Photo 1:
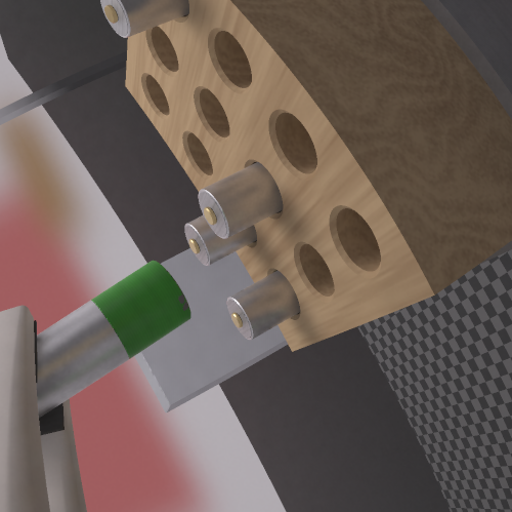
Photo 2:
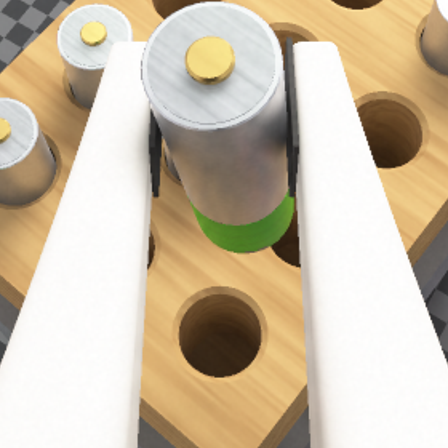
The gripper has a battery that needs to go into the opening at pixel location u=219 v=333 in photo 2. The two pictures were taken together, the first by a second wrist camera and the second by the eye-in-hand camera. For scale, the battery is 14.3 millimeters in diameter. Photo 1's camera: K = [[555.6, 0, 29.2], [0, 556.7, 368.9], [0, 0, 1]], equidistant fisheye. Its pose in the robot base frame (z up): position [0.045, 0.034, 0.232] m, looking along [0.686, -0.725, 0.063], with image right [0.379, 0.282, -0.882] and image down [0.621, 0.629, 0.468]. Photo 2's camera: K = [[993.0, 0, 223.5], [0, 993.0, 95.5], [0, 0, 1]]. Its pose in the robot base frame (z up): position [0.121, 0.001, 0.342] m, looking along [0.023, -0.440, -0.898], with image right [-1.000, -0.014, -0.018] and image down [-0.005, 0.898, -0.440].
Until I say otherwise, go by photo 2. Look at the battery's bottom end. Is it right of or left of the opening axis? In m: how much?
right, 0.0045 m
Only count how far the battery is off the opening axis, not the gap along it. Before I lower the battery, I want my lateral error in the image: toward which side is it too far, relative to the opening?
The right.
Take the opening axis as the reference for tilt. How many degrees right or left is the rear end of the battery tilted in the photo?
4° left.
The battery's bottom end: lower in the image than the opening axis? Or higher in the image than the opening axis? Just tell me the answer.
higher
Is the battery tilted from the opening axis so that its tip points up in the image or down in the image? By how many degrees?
up, 3 deg
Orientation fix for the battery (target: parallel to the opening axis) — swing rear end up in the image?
yes
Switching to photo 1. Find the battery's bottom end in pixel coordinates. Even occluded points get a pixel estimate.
(172, 289)
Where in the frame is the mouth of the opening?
(354, 242)
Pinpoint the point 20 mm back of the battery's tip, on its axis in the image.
(91, 342)
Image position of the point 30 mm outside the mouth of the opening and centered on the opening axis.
(246, 302)
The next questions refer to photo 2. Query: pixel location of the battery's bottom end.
(244, 206)
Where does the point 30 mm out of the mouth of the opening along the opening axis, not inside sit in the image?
(215, 289)
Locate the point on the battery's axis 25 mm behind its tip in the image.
(230, 148)
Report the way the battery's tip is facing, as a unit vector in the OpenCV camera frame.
[0.09, 0.39, 0.92]
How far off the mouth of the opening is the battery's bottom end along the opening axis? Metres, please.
0.0418 m
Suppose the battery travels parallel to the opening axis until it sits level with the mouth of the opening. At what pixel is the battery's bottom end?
(244, 283)
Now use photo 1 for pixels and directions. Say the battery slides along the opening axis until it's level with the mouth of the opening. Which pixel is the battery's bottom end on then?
(327, 207)
